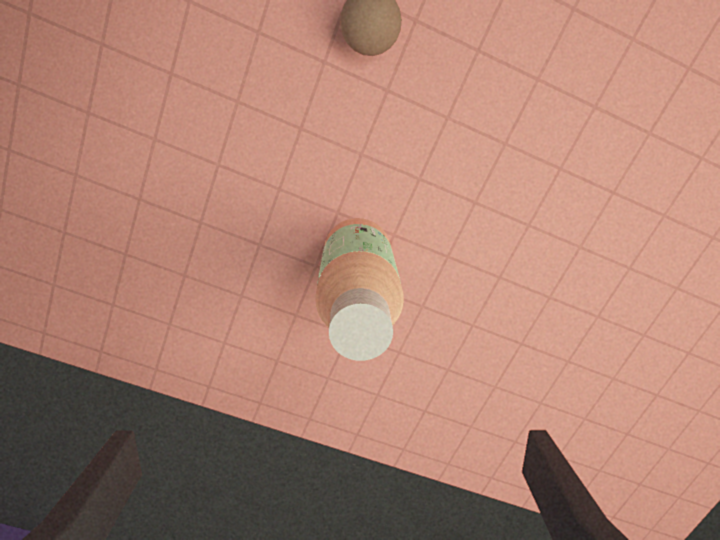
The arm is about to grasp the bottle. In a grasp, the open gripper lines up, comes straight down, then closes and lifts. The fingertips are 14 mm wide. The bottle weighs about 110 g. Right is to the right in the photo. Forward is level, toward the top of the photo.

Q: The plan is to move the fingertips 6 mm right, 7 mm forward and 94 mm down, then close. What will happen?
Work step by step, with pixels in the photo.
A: Open fingertips: [241, 286] and [464, 287]
Their height above the table: 105 mm
Way in: clear.
The fingers overlap it by 10 mm from their tips.
They meet a corner or a slope.
That's too steep for friction to hold.
Answer: It slips out as the fingers close.
